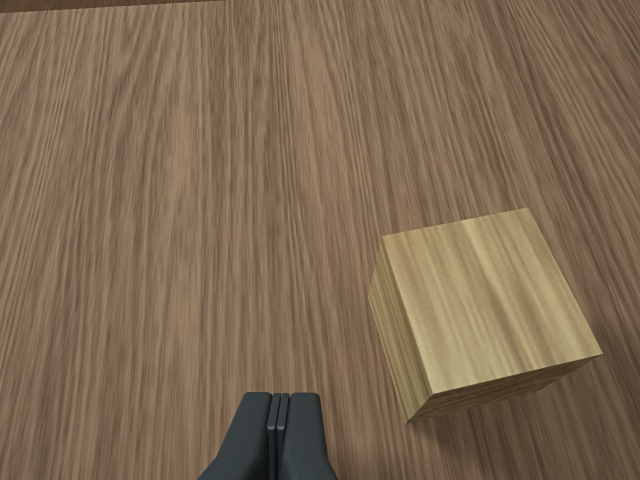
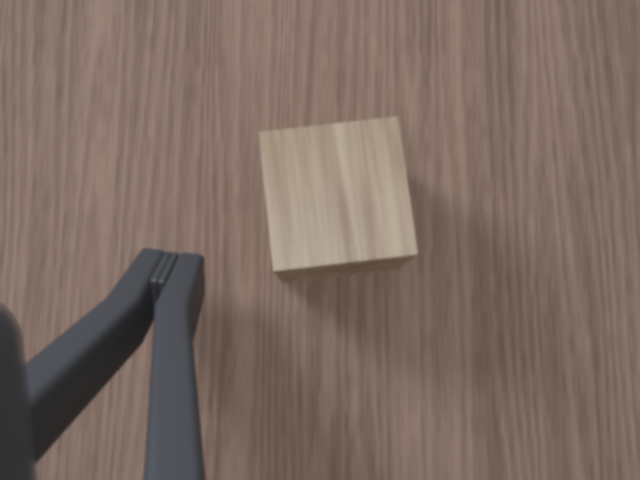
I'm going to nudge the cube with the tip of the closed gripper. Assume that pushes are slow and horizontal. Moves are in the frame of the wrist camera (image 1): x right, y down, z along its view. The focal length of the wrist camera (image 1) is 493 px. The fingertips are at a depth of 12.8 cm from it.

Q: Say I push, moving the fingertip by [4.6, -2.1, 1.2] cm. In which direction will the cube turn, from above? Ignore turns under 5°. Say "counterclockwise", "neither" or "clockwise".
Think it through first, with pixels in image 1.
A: The push goes from [281, 422] to [447, 334].
In image 1, it goes mostly right.
The center of mass is at [464, 320]. Projected to the push's height, it's at [456, 331].
The push's line passes through the center of mass.
Pushing right, through the center of mass, slides it with almost no turn.
Answer: neither

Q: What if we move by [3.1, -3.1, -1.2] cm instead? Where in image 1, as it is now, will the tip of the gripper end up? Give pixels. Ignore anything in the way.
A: [411, 309]
